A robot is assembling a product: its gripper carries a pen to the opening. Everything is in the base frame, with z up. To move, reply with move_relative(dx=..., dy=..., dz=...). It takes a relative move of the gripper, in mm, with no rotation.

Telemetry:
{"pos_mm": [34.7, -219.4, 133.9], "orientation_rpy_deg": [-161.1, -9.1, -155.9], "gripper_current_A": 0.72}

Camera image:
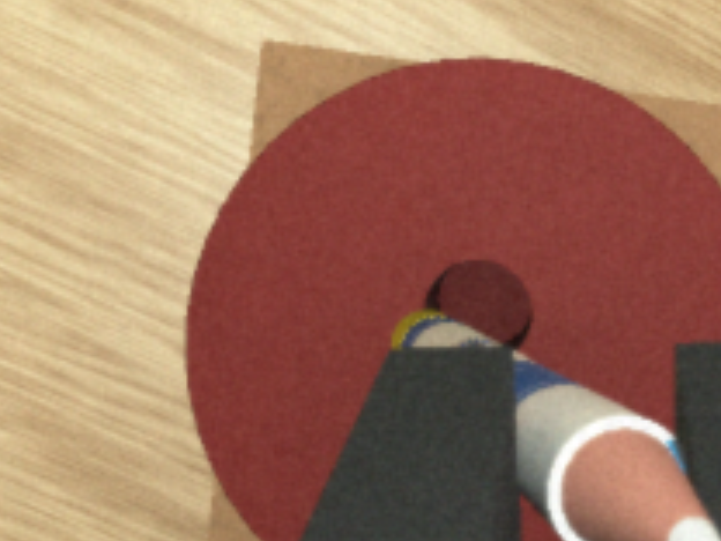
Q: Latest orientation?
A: [-161.1, -9.1, -155.9]
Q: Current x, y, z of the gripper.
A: [34.7, -219.4, 133.9]
